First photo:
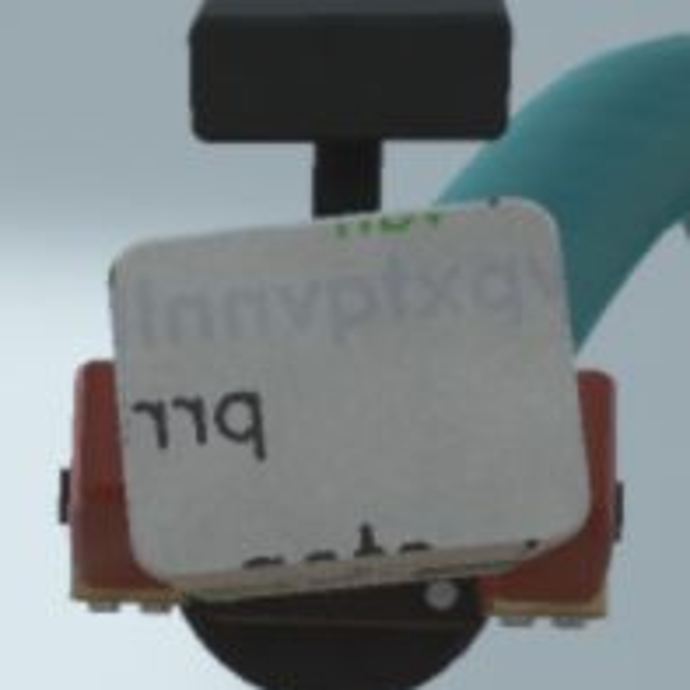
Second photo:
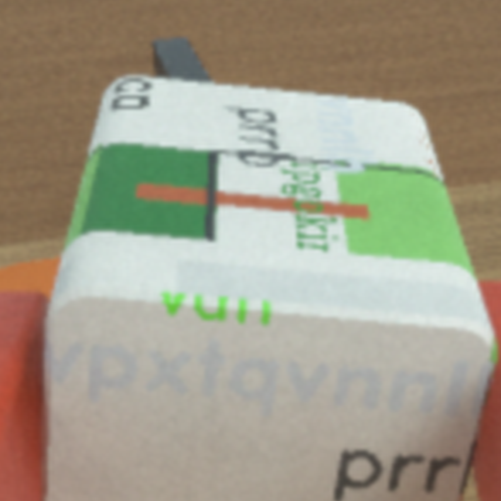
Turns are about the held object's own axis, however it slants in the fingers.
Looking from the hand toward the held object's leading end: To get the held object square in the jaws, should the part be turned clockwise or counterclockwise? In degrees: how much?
7 deg counterclockwise

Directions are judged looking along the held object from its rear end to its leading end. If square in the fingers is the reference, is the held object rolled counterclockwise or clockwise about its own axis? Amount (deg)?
7 deg clockwise
